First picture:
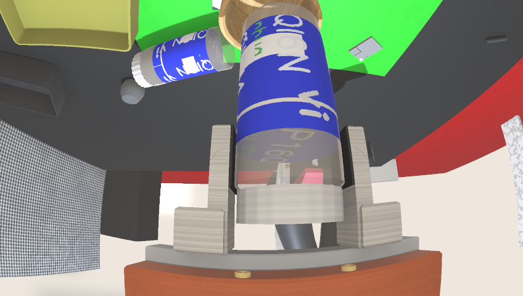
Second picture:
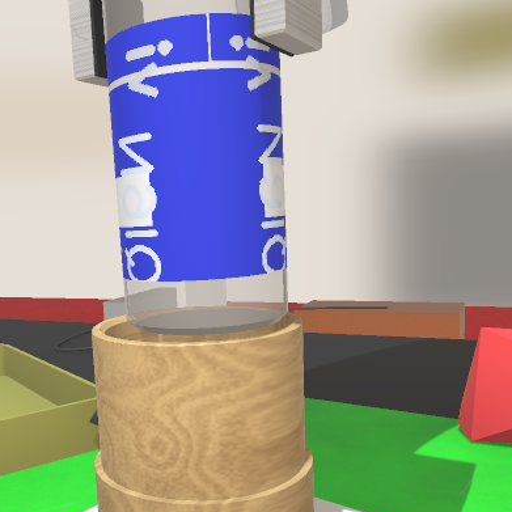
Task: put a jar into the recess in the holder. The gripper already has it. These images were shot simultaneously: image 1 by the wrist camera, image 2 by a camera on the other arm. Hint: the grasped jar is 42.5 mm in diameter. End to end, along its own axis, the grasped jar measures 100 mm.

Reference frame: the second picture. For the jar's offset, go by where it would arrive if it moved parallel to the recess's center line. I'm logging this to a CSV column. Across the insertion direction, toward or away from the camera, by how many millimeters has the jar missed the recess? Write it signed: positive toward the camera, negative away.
6.1
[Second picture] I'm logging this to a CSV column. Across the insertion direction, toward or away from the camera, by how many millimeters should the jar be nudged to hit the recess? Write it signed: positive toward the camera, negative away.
-6.1
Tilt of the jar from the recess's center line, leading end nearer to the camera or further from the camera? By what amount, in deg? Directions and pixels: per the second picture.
0°
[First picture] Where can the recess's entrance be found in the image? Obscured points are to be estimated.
(270, 23)
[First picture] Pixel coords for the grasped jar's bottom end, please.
(280, 30)
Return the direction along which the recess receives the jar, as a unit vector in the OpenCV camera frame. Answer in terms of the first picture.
[0.00, -0.95, 0.32]
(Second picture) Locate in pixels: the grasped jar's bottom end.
(206, 320)
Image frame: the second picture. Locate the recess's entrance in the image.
(195, 322)
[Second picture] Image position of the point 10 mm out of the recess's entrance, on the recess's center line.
(193, 286)
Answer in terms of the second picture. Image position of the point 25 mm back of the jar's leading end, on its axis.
(201, 225)
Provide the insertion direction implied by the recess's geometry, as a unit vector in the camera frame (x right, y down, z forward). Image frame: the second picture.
[0.06, 0.99, 0.16]
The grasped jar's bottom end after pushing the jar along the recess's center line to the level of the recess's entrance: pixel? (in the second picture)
(206, 325)
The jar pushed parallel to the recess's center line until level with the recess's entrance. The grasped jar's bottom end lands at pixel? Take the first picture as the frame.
(280, 28)
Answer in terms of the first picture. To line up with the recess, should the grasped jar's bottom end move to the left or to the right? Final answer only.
Left
